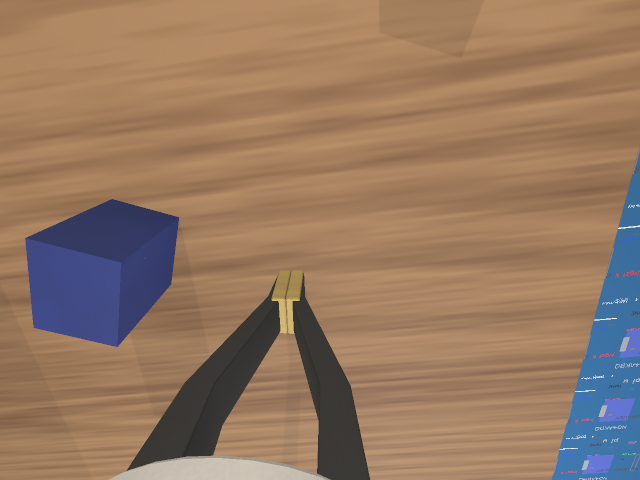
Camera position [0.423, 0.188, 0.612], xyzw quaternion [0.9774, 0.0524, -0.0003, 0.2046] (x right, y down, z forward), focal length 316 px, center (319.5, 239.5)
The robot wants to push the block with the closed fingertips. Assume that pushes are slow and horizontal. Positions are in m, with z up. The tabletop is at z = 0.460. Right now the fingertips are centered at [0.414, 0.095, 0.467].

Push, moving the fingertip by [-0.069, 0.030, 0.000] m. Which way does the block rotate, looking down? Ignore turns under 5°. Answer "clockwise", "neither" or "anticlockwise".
anticlockwise

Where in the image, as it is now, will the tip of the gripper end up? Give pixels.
[158, 221]

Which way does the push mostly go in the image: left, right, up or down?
left

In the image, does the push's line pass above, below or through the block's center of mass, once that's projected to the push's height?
Above it
